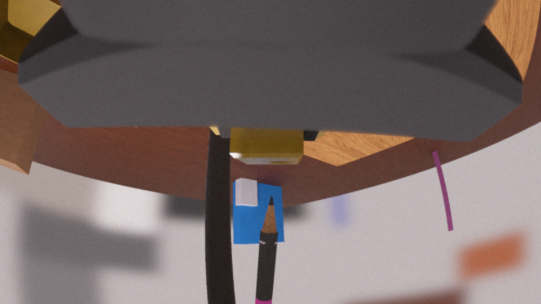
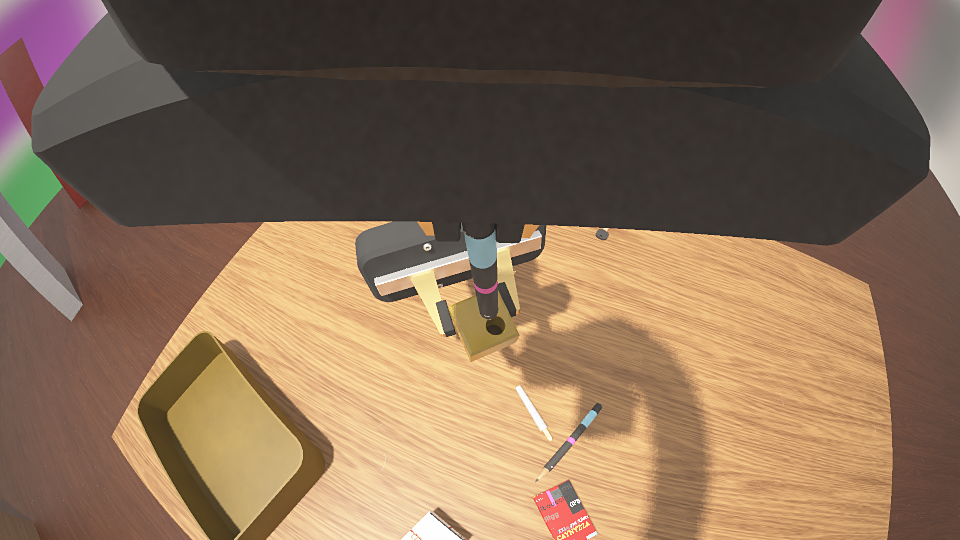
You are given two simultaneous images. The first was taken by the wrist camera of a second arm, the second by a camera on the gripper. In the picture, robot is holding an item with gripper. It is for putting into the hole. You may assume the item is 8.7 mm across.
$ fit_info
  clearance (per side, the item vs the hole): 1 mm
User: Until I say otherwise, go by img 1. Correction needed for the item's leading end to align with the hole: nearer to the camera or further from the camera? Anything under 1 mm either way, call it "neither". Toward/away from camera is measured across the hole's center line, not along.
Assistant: neither
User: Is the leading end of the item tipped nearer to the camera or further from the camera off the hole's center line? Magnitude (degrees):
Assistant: 1 degree further
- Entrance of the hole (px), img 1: (280, 162)
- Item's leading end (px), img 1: (271, 196)
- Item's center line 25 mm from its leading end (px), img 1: (268, 246)
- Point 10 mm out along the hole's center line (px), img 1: (280, 183)
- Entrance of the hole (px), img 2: (495, 325)
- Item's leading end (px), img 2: (489, 319)
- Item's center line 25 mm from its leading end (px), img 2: (488, 305)
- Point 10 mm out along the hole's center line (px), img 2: (496, 320)
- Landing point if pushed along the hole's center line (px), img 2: (488, 327)
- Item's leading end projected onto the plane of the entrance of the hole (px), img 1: (272, 162)
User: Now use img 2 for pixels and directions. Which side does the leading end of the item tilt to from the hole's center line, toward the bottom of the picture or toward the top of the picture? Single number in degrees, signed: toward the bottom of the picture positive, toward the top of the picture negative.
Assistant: -1
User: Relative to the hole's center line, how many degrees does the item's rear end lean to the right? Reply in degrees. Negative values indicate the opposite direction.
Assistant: -4
